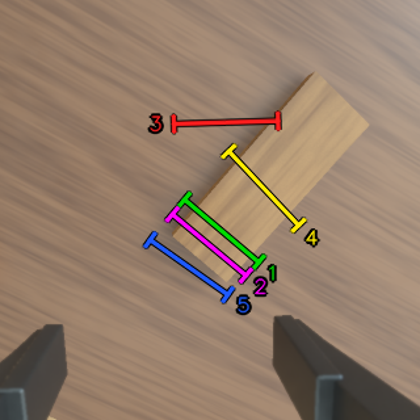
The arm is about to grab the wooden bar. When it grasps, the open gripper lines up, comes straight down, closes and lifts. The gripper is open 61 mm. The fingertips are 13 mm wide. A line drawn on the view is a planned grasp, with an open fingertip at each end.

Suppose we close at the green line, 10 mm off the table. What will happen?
It's held firmly, and lifts cleanly.
